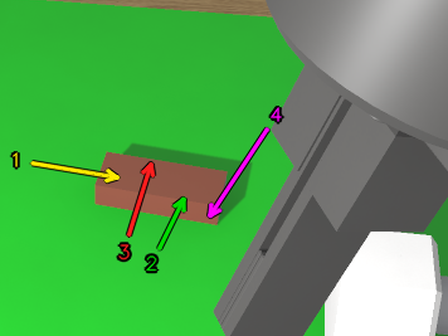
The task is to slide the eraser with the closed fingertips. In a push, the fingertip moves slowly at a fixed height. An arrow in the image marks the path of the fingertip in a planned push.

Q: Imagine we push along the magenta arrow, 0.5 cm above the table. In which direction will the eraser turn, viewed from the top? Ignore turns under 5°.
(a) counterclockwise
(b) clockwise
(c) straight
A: b
